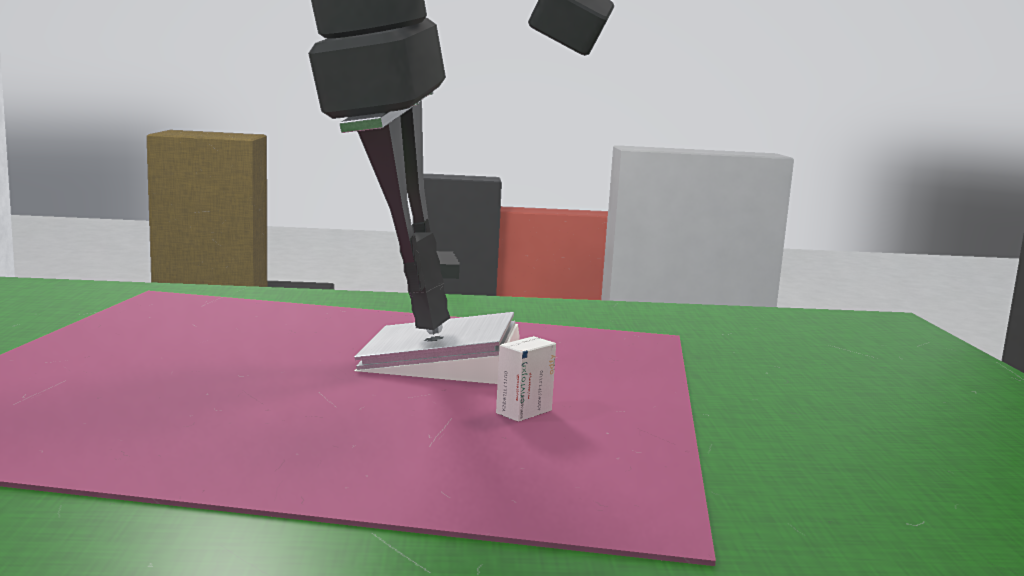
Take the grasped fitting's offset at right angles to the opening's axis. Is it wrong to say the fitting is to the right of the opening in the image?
No
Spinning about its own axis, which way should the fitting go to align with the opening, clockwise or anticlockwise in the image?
It should go anticlockwise.
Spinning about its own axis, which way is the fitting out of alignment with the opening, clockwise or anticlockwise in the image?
It's out clockwise.
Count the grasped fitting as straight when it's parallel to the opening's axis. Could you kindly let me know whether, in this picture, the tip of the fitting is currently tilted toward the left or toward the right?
The tip is tilted toward the right.
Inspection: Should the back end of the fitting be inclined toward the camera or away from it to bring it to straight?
The back end should be inclined 8.3° away from the camera.
